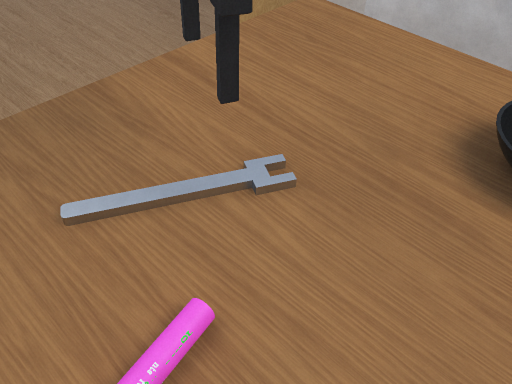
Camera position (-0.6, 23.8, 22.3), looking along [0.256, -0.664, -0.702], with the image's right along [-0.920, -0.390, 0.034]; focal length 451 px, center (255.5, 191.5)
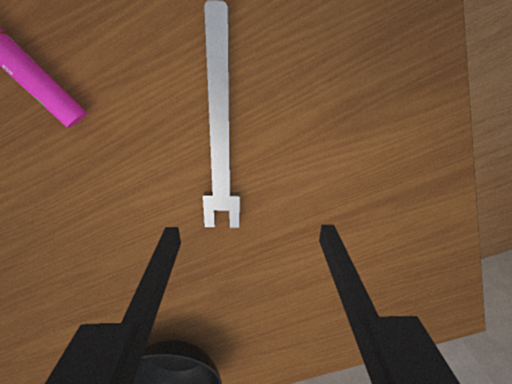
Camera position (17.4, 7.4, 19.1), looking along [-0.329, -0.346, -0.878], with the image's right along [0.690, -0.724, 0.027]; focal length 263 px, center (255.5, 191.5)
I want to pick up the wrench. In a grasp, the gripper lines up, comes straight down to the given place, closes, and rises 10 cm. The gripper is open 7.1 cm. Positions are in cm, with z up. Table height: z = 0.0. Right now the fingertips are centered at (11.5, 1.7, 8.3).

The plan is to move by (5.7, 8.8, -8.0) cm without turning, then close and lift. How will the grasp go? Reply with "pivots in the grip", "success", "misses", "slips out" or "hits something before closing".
success

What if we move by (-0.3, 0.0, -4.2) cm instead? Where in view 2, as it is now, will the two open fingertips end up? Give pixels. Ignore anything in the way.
(192, 196) and (301, 195)

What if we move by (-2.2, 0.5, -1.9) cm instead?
(158, 231) and (278, 229)

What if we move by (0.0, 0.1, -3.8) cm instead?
(192, 195) and (304, 194)

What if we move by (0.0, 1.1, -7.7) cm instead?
(191, 162) and (285, 161)

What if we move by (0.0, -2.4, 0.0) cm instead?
(217, 258) and (348, 255)

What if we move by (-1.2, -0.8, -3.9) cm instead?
(193, 214) and (299, 212)

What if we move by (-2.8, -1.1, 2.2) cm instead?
(153, 307) and (300, 304)

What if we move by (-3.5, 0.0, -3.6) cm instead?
(161, 231) and (267, 229)
